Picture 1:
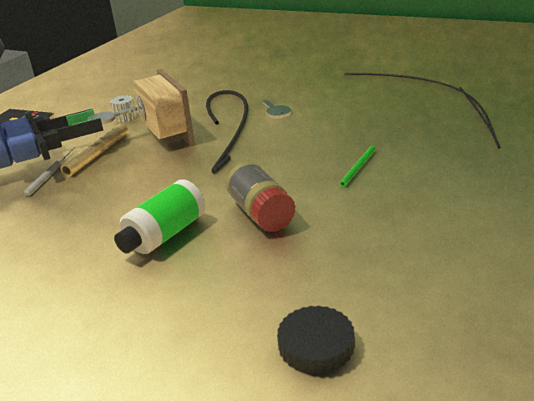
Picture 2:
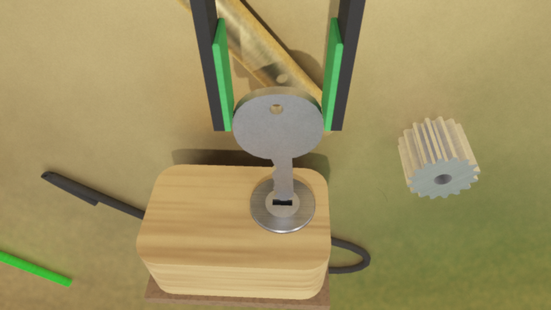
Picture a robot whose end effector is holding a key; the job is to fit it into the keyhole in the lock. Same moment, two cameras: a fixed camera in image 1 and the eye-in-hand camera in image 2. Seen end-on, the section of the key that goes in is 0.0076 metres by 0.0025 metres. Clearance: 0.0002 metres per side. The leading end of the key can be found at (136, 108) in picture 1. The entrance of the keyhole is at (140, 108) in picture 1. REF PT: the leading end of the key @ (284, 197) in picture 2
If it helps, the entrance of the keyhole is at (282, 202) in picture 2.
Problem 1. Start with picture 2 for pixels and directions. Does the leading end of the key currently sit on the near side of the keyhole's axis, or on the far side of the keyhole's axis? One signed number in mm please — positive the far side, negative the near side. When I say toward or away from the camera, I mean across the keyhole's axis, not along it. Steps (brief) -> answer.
Picture 2: tip at (284, 197), keyhole at (282, 202)
Picture 1: tip at (136, 108), keyhole at (140, 108)
Let g be the gap along the axis, d the offset away from picture 2's camera, and s the offset to the right in picture 2
s ≈ 0.6 mm
In picture 2 it looks 1.8 mm out along the axis: 0.55 g + 0.83 d = 1.8
In picture 1 it looks 3.8 mm out along the axis: 0.98 g + 0.08 d + 0.2 s = 3.8
Solving: g = 3.8 mm, d = -0.3 mm
=> -0.3
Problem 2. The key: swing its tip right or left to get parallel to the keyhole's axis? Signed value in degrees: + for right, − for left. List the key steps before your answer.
Tip at (284, 197)
50 mm back along its center line: (275, 97)
If it were straight, that would be at (286, 97)
The difference has a component of 10.5 px left
At about 3.53 px/mm, that's 10.5 / 3.53 = 3.0 mm
Its rear end leans asin(3.0 / 50) = 3° that way, so its tip points right
=> -3
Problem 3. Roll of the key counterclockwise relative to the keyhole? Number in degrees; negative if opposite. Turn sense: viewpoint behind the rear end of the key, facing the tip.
2
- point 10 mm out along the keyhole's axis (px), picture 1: (131, 110)
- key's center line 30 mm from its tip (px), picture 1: (109, 116)
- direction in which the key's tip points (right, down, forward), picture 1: [0.85, -0.33, 0.40]
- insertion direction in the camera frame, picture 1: [0.88, -0.30, 0.36]
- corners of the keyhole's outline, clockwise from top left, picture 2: (272, 199), (292, 199), (292, 205), (272, 205)
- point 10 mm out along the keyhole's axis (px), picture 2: (282, 187)
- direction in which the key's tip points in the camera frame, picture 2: [0.06, 0.66, 0.75]
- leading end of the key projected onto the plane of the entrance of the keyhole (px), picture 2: (283, 203)
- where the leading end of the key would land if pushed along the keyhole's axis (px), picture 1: (140, 107)
